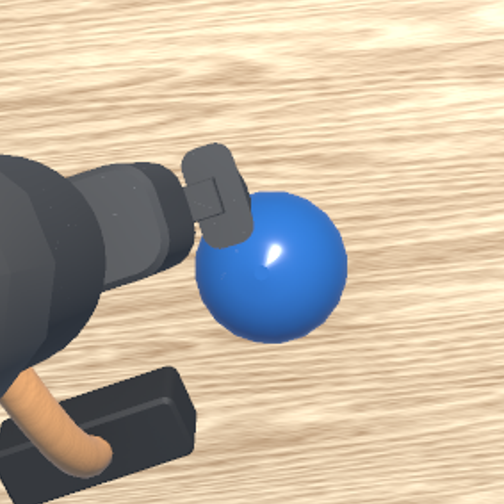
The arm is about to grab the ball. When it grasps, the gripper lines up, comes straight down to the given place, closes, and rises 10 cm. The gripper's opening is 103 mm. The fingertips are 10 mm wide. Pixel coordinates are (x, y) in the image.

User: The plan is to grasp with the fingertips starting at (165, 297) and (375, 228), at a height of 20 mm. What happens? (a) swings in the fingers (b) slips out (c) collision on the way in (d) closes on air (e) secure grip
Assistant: e
